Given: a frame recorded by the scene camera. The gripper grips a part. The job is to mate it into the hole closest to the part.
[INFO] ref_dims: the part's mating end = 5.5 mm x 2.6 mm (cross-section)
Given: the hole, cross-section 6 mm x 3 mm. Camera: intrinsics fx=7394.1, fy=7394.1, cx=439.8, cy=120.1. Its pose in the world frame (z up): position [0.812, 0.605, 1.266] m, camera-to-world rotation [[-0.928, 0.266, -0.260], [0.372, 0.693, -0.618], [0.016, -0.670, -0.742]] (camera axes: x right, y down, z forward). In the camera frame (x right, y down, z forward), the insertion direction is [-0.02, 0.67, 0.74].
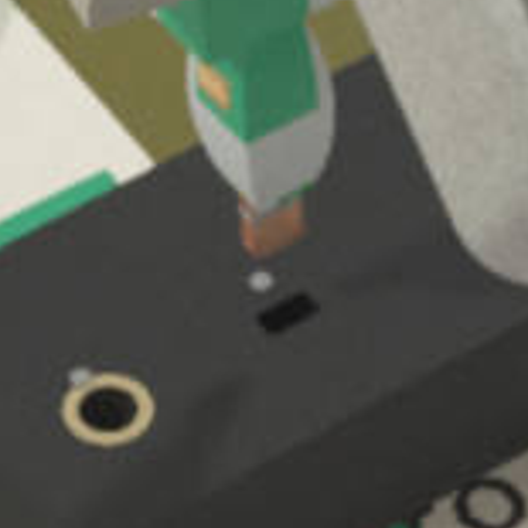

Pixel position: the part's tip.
[274, 239]

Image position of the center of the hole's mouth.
[288, 312]

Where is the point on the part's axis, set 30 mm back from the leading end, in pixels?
[252, 2]

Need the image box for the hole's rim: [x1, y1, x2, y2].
[253, 288, 323, 336]

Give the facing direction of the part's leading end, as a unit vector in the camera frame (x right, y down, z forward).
[0.05, 0.72, 0.69]

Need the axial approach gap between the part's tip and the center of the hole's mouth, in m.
0.008 m

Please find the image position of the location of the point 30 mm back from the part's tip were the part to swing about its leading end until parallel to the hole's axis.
[274, 20]

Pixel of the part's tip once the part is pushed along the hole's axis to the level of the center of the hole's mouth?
[274, 298]

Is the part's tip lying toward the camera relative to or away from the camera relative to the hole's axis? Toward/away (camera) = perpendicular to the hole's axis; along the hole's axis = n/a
away

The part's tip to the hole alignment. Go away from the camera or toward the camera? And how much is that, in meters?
toward, 0.002 m

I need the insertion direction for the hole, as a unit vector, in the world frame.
[0.00, 0.00, -1.00]

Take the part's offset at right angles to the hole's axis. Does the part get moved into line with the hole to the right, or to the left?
right

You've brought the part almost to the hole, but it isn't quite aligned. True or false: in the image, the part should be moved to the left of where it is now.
False

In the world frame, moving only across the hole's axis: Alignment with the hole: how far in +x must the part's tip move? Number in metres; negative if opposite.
-0.001

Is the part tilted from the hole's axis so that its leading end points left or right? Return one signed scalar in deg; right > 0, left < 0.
3.8

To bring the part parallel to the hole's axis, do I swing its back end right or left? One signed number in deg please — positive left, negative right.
-3.8

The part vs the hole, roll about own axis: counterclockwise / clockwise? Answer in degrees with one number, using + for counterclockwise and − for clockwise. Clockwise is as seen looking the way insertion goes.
-0.8

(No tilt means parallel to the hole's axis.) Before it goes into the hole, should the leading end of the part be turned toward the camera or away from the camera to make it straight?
away

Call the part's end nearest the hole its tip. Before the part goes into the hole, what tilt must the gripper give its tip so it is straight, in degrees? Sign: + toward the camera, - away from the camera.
-4.4°

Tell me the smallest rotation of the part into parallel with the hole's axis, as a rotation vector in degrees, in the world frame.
[-5, -2, 0]

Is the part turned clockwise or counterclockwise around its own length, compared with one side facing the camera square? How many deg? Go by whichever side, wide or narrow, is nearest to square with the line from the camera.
counterclockwise, 30.5°
